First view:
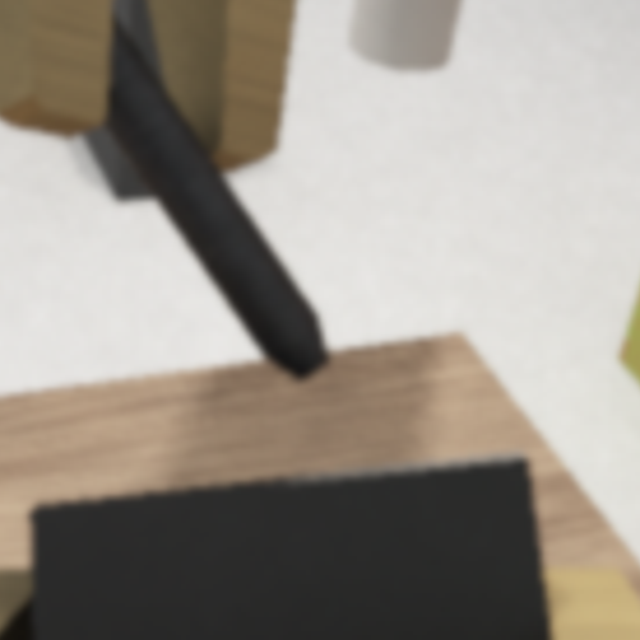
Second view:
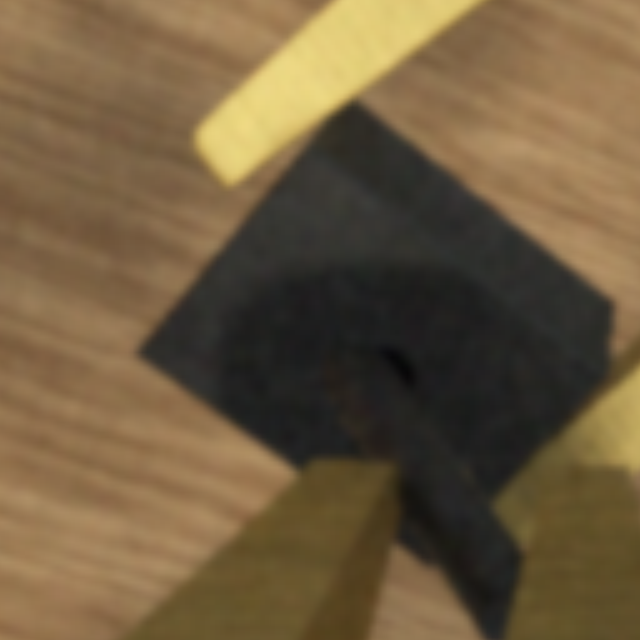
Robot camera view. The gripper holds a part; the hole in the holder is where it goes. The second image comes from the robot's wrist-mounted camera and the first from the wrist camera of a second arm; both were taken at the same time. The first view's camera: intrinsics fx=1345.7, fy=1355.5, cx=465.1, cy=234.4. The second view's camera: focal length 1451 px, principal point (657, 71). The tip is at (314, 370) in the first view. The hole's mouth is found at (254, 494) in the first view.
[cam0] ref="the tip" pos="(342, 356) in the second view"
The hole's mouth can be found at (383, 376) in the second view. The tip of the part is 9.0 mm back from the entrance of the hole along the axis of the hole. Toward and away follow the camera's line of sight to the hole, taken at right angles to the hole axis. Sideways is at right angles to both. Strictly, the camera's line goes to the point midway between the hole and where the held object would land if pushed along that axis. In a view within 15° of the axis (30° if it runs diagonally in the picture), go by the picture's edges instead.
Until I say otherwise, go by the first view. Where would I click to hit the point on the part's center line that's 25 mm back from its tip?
(138, 112)
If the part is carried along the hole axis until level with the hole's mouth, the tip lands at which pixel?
(325, 482)
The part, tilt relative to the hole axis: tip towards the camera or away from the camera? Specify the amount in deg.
Away, 17 degrees
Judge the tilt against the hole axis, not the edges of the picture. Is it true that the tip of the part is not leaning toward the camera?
Yes
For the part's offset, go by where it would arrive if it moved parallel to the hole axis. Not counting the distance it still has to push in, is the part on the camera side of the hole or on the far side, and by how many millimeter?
On the camera side, 3.3 mm.
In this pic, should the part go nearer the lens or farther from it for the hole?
Farther
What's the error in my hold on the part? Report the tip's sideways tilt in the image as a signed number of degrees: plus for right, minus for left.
29°
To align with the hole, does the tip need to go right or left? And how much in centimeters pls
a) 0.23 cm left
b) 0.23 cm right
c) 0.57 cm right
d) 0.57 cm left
d
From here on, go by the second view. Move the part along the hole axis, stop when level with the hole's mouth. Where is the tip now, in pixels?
(363, 314)
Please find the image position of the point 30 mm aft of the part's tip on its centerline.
(487, 570)
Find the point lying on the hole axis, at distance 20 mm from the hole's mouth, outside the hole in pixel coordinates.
(338, 485)
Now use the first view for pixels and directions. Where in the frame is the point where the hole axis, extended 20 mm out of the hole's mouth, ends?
(234, 256)
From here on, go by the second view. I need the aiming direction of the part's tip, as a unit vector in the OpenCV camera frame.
[-0.52, -0.37, 0.77]
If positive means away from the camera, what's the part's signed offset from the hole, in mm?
-5.1 mm
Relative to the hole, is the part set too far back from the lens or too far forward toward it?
Too far forward toward the lens, 5.1 mm.
